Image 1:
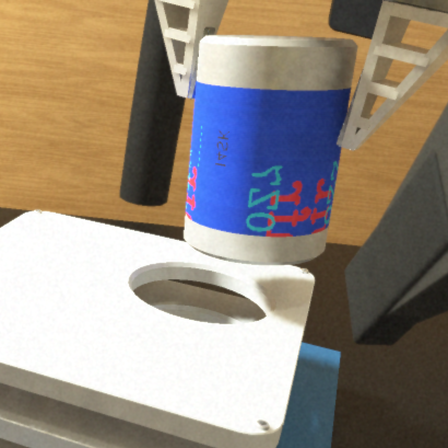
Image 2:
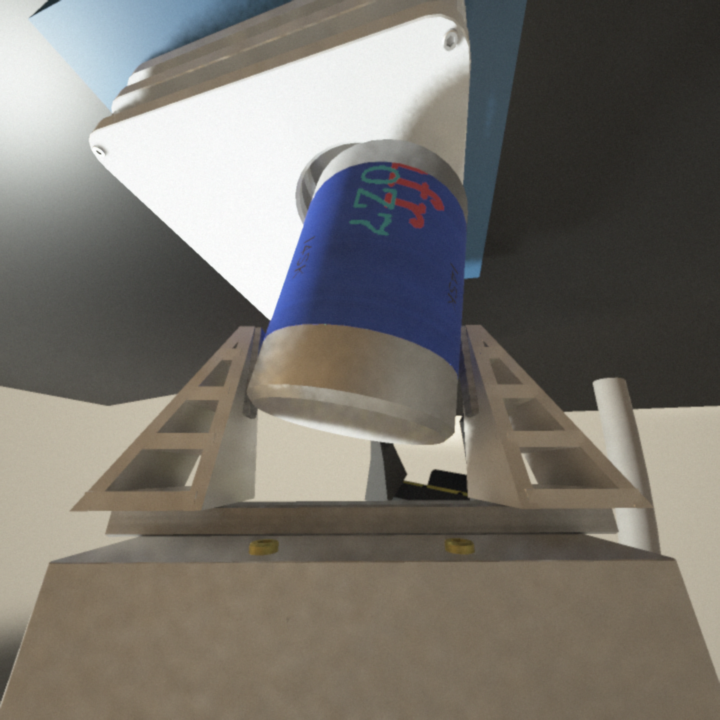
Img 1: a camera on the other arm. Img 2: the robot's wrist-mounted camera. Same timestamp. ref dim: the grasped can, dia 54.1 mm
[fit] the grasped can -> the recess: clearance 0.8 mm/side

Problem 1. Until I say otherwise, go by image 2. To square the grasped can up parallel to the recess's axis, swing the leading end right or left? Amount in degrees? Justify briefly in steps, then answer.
Leading end at (389, 216)
50 mm back along its center line: (365, 338)
If it were straight, that would be at (381, 340)
The difference has a component of 16.5 px left
At about 3.33 px/mm, that's 16.5 / 3.33 = 5.0 mm
Its back end leans asin(5.0 / 50) = 6° that way, so its leading end points right
Answer: Left, 6°
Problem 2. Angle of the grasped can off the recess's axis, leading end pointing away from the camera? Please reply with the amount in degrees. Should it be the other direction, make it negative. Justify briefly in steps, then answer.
If it were straight, the grasped can would be seen about 41° from end-on
It's seen about 41° from end-on
Its back end leans 41 - 41 = 0°
Answer: 0
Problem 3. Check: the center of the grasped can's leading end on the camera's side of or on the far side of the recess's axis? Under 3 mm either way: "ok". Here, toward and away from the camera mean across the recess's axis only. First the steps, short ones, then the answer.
Image 2: leading end at (389, 216), recess at (362, 213)
Image 1: leading end at (252, 245), recess at (201, 290)
Let g be the gap along the axis, d the offset away from image 2's camera, and s the offset to the right in image 2
s ≈ 10.6 mm
In image 2 it looks 0.1 mm out along the axis: 0.66 g + 0.75 d - 0.04 s = 0.1
In image 1 it looks 21.1 mm out along the axis: 0.92 g - 0.35 d - 0.16 s = 21.1
Solving: g = 18.8 mm, d = -15.8 mm
Answer: Camera's side
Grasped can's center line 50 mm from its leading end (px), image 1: (268, 114)
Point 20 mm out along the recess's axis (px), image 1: (210, 243)
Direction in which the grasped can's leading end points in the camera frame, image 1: [-0.02, 0.92, 0.39]
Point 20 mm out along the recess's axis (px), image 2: (358, 248)
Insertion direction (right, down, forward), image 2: [0.08, -0.93, 0.37]
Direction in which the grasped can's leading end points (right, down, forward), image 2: [0.18, -0.91, 0.36]
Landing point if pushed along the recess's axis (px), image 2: (391, 181)
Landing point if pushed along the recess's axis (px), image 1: (242, 288)
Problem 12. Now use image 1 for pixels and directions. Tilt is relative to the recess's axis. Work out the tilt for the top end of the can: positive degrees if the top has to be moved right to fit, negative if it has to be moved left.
+5°
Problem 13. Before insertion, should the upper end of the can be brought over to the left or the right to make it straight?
right
